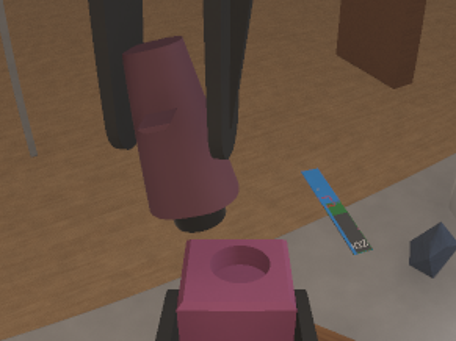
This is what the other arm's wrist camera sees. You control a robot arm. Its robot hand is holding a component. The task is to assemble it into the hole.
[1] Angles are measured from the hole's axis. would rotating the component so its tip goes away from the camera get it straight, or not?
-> yes
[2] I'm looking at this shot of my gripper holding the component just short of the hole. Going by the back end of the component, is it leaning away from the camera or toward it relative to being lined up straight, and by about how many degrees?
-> Away from the camera, 3.1°
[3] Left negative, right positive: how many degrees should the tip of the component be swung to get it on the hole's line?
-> -12.3°
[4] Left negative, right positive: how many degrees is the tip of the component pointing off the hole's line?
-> 12.3°
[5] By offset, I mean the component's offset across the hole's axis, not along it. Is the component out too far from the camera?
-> Yes
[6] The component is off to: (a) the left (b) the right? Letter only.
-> a
